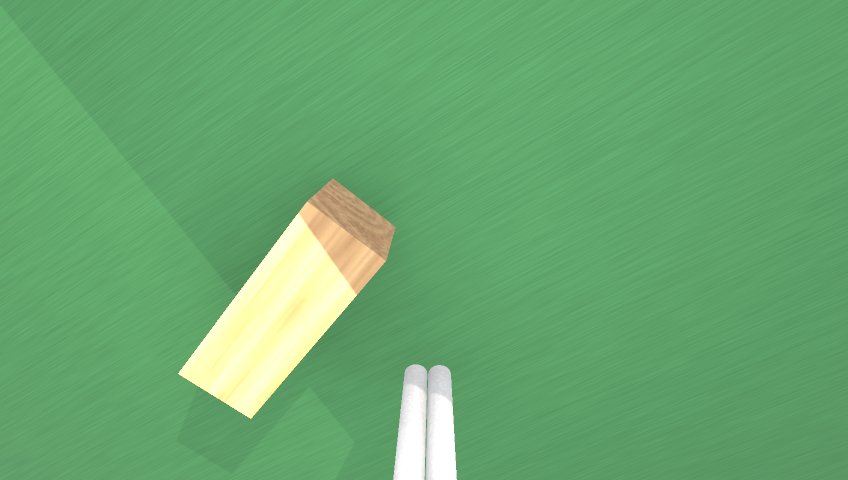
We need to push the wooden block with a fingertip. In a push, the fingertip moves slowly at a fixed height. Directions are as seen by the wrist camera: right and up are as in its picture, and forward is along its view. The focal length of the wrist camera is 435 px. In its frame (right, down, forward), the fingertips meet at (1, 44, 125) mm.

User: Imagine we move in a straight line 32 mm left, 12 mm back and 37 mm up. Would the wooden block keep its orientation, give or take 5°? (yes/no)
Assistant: no

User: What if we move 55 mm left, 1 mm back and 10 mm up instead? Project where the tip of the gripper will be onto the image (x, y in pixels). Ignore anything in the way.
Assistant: (235, 361)

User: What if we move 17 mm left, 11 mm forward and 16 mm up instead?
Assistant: (372, 332)
